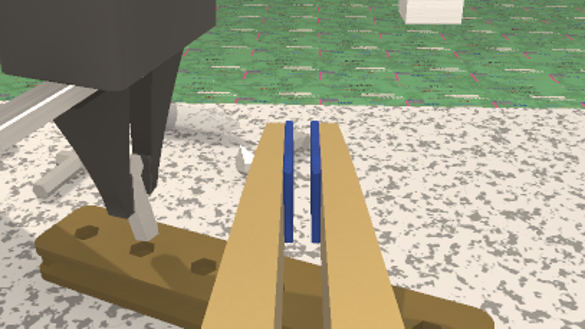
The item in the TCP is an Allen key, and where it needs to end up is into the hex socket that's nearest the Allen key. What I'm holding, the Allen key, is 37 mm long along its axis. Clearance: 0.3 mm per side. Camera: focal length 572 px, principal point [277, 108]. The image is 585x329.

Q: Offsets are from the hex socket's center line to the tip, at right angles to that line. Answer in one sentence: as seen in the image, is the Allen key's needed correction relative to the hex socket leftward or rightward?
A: Its needed correction is leftward.
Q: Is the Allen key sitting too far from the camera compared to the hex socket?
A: No
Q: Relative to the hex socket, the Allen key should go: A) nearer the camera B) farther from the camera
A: B
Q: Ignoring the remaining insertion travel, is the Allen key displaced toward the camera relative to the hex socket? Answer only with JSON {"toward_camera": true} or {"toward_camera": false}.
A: {"toward_camera": true}
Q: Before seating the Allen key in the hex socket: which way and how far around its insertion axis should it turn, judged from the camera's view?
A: clockwise 9°
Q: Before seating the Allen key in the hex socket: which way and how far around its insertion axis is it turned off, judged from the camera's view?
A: counterclockwise 9°
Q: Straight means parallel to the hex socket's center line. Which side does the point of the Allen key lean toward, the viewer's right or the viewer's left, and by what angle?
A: The viewer's right, 9°
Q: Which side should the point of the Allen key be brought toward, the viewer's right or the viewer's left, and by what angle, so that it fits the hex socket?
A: The viewer's left, 9°
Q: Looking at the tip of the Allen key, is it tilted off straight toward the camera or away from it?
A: Away
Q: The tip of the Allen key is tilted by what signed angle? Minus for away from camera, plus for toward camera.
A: -10°
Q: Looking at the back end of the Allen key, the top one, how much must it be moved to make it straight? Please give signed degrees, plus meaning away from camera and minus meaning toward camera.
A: +10°
